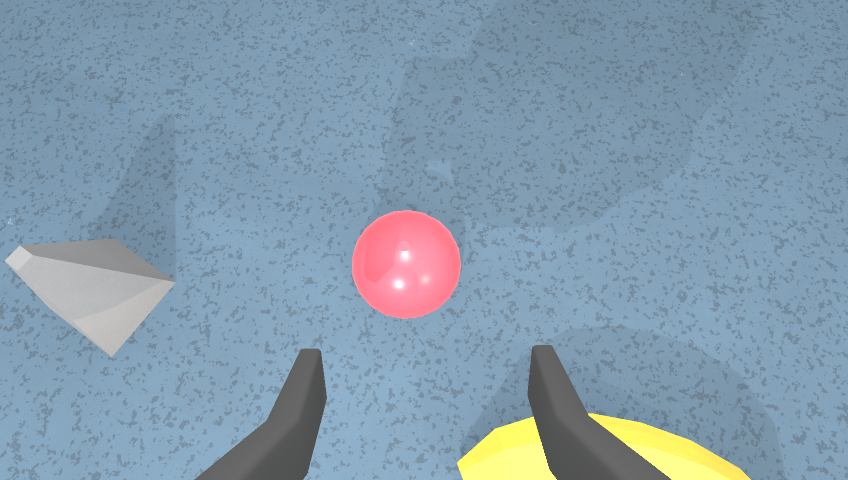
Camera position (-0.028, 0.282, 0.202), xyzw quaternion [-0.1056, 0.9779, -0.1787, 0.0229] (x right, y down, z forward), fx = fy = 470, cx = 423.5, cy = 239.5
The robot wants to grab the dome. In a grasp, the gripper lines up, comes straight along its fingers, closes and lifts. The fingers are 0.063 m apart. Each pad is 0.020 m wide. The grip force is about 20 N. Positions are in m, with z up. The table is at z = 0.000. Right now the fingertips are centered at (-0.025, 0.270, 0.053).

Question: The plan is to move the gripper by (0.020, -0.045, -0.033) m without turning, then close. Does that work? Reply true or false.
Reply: false

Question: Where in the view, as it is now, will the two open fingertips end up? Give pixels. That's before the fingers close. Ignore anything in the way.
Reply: (325, 260) and (479, 258)

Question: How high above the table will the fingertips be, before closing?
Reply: 0.019 m
